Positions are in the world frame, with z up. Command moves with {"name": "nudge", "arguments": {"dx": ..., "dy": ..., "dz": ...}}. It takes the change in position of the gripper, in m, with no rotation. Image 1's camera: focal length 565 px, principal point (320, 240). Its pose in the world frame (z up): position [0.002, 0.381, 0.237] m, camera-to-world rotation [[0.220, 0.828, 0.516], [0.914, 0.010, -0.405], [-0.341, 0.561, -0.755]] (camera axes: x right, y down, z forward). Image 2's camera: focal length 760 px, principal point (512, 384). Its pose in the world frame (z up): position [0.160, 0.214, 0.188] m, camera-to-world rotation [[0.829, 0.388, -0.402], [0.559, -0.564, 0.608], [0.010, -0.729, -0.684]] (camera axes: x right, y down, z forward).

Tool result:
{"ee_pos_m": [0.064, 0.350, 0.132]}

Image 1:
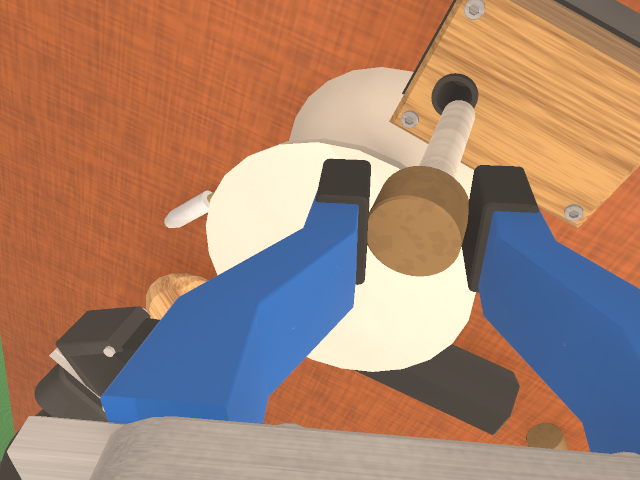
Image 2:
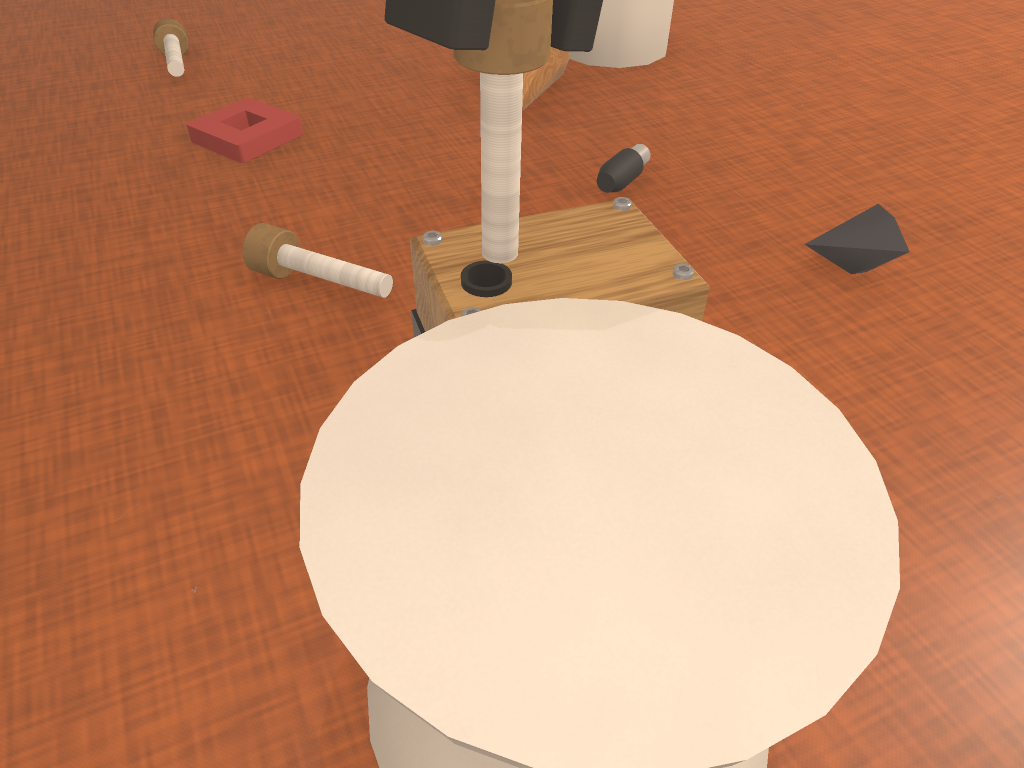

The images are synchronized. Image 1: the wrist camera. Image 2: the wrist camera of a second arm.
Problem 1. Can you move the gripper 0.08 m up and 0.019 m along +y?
{"name": "nudge", "arguments": {"dx": 0.000, "dy": 0.019, "dz": 0.080}}
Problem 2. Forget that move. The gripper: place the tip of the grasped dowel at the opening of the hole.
{"name": "nudge", "arguments": {"dx": -0.003, "dy": -0.002, "dz": -0.007}}
